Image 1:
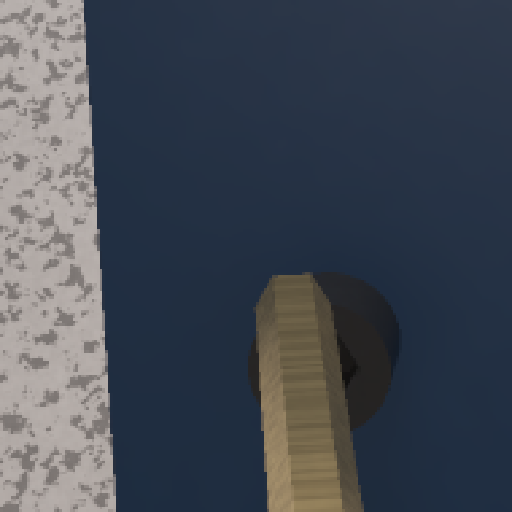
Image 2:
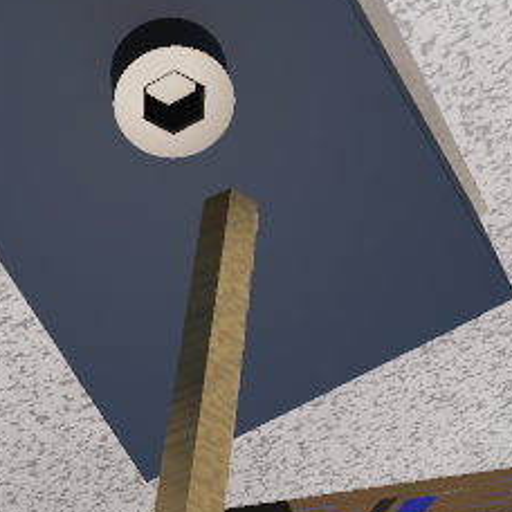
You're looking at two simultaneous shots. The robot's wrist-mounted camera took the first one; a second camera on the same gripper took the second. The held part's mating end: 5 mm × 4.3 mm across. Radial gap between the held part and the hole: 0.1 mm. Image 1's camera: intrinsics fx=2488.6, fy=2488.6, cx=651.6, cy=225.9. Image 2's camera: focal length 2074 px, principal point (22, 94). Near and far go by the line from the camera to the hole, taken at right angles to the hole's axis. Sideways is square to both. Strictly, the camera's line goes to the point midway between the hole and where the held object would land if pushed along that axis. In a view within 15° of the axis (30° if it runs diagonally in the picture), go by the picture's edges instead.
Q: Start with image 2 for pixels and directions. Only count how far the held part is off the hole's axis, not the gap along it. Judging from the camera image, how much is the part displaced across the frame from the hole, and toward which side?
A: 2.8 mm toward the right
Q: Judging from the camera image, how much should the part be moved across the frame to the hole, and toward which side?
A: 2.8 mm toward the left
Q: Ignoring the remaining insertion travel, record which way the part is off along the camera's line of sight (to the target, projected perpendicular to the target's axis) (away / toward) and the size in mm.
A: Away, 7.0 mm
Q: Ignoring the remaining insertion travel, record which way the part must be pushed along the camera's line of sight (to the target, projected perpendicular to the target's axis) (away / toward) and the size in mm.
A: Toward, 7.0 mm
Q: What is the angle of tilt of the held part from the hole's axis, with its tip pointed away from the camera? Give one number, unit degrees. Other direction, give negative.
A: -2
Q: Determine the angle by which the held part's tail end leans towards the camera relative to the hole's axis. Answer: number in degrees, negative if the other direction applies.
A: -2
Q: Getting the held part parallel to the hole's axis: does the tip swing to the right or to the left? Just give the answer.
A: left
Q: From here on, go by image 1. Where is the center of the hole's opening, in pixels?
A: (319, 370)
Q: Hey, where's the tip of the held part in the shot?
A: (292, 304)
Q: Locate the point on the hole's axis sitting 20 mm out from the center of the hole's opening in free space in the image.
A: (278, 478)
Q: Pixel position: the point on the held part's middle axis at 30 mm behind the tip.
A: (312, 482)
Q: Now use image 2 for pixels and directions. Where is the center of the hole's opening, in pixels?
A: (174, 102)
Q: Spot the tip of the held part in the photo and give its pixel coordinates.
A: (230, 212)
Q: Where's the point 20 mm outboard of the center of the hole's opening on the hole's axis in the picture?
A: (192, 204)
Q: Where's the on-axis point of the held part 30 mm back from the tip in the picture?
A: (201, 427)
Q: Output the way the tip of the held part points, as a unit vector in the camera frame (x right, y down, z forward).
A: [0.16, -0.44, 0.89]
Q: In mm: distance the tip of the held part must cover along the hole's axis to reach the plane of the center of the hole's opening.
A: 8.1 mm
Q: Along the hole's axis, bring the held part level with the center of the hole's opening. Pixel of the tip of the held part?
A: (221, 171)
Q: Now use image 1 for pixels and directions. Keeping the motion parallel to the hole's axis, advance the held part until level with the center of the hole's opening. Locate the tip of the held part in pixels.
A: (309, 267)
